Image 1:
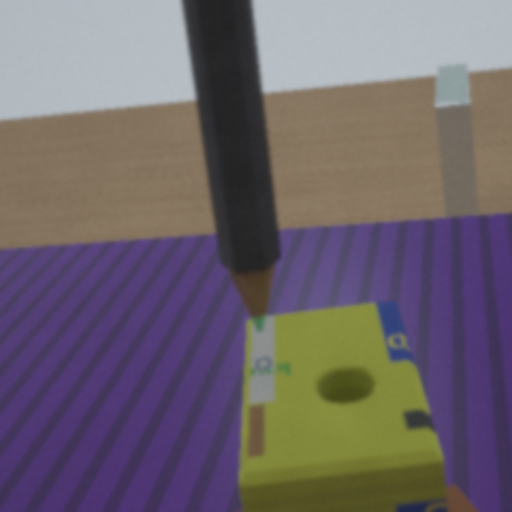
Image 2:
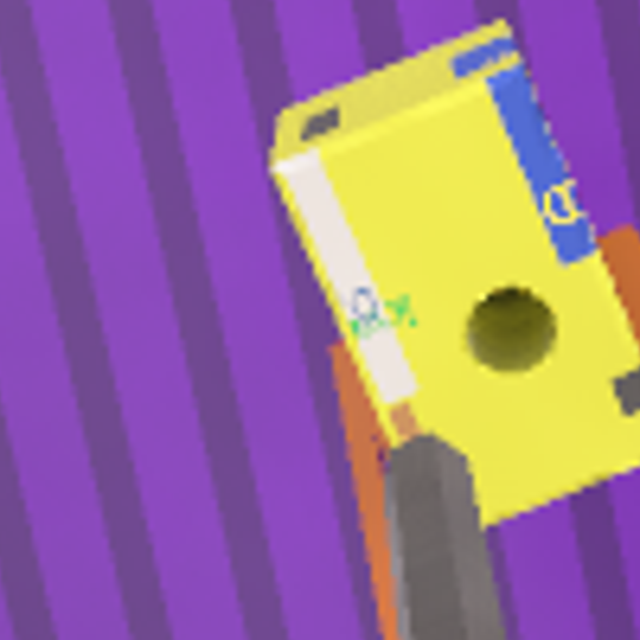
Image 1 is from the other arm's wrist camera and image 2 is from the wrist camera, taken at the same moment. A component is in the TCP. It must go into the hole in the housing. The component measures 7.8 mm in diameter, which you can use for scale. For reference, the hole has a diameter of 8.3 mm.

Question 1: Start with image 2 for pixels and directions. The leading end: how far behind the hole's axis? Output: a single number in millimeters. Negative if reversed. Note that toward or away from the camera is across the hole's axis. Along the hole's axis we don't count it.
+5
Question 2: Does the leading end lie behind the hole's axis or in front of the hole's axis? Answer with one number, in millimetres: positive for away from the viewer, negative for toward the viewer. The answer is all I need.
+5
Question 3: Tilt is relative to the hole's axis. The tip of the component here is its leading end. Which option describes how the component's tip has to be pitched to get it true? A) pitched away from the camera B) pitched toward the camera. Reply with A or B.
A
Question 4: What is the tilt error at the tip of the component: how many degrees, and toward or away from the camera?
2° toward the camera
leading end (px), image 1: (260, 330)
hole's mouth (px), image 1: (345, 384)
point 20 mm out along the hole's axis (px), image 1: (331, 253)
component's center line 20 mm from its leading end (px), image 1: (241, 189)
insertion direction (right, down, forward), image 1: [0.11, 0.93, 0.36]
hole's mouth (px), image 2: (511, 333)
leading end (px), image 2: (419, 434)
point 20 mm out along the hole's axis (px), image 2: (524, 396)
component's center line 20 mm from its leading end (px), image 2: (432, 516)
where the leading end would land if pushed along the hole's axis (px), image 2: (416, 397)
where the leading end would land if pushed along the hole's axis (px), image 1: (271, 403)
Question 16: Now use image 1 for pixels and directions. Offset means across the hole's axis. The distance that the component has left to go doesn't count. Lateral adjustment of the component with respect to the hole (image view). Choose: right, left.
Right
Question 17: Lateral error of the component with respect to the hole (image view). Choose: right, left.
Left
